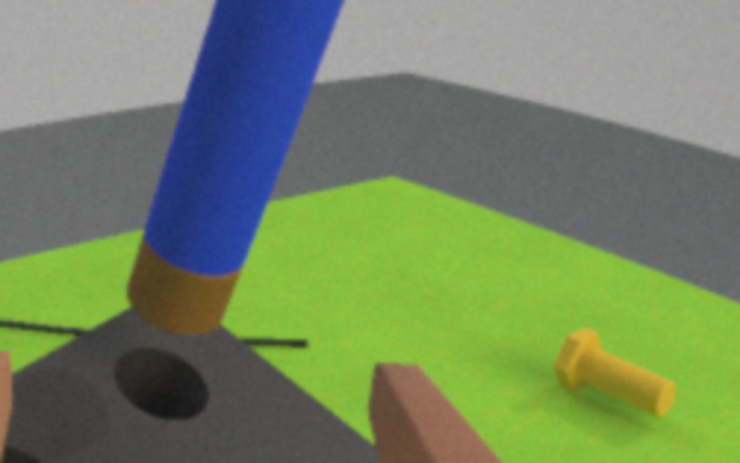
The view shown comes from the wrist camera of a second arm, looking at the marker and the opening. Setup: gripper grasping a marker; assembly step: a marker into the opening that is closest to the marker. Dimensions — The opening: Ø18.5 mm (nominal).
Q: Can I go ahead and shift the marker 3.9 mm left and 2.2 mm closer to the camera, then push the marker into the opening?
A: No. That move goes the wrong way. Tilt the marker's tail end 5° right, pivoting on its leading end. Move the marker 3.9 mm right and 2.2 mm closer to the camera. Then slide it straight in.
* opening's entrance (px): (161, 383)
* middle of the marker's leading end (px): (173, 305)
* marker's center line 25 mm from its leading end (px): (215, 186)
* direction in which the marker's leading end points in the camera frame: [-0.26, 0.75, 0.60]
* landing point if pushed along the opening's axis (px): (145, 366)
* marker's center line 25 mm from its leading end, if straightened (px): (226, 191)
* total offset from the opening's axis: 4.5 mm
